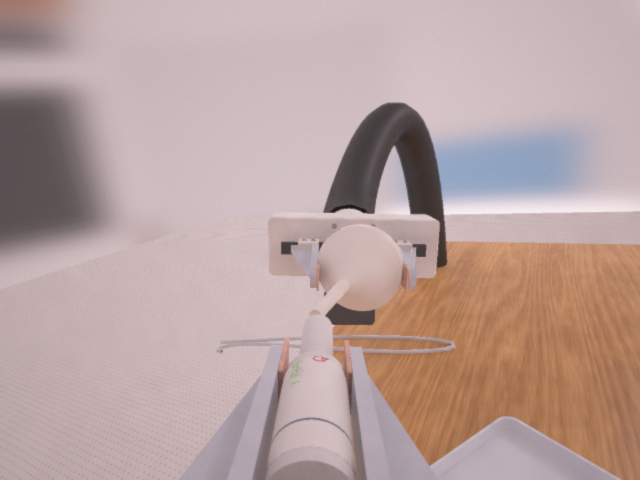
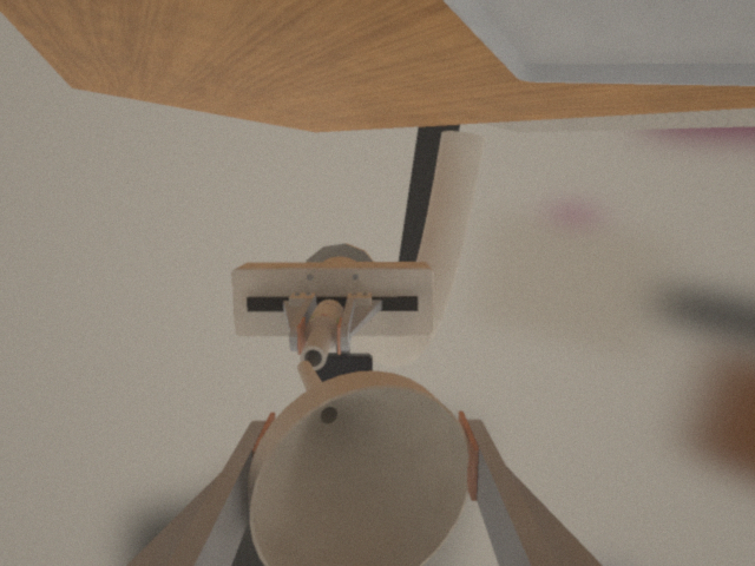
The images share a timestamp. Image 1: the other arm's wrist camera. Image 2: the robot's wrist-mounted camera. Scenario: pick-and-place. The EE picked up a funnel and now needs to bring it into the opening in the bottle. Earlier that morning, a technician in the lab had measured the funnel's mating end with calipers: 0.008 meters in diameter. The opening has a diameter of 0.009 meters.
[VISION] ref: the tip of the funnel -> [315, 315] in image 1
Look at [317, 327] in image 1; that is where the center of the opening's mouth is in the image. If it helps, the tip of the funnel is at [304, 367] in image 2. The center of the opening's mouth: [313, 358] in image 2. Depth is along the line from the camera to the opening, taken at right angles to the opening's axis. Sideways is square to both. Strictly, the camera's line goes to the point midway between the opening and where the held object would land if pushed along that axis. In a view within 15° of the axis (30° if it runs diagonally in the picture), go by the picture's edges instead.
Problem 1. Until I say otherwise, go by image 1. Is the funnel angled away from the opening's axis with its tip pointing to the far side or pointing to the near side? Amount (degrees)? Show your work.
Tip at [315, 315]
50 mm back along its center line: [343, 284]
If it were straight, that would be at [317, 283]
The difference has a component of 1.6 px to the near side
At about 1.55 px/mm, that's 1.6 / 1.55 = 1.0 mm
Its tail end leans asin(1.0 / 50) = 1° that way, so its tip points to the far side
Final answer: 1 deg to the far side
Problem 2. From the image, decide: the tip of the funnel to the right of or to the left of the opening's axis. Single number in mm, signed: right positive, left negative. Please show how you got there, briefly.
Tip at [315, 315], opening at [317, 327]
Gap along the axis ≈ 20.1 mm
Pushed straight in, it lands at [314, 333]
Its miss has a component of 3.0 px left
Scale that way ≈ 2.27 px/mm
Offset = 3.0 / 2.27 = 1.3 mm
Final answer: -1.3
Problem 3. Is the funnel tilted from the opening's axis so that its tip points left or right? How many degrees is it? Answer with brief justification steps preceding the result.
Tip at [315, 315]
50 mm back along its center line: [343, 284]
If it were straight, that would be at [317, 283]
The difference has a component of 26.1 px right
At about 1.62 px/mm, that's 26.1 / 1.62 = 16.1 mm
Its tail end leans asin(16.1 / 50) = 19° that way, so its tip points left
Final answer: 19 deg left
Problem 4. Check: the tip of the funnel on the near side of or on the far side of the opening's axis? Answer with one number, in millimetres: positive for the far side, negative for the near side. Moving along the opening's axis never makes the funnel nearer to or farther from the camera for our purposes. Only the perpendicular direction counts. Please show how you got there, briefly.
Tip at [315, 315], opening at [317, 327]
Gap along the axis ≈ 20.1 mm
Pushed straight in, it lands at [314, 333]
Its miss has a component of 6.2 px to the far side
Scale that way ≈ 2.11 px/mm
Offset = 6.2 / 2.11 = 2.9 mm
Final answer: 2.9
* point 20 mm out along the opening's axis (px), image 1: [318, 310]
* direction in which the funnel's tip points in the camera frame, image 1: [-0.33, 0.20, -0.92]
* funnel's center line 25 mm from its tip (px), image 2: [315, 389]
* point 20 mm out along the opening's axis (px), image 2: [307, 373]
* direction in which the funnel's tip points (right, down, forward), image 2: [-0.33, -0.18, 0.93]
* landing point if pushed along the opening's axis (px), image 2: [310, 352]
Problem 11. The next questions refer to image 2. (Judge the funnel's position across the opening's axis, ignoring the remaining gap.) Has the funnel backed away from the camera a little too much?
No
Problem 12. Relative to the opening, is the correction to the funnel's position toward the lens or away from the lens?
Away from the lens
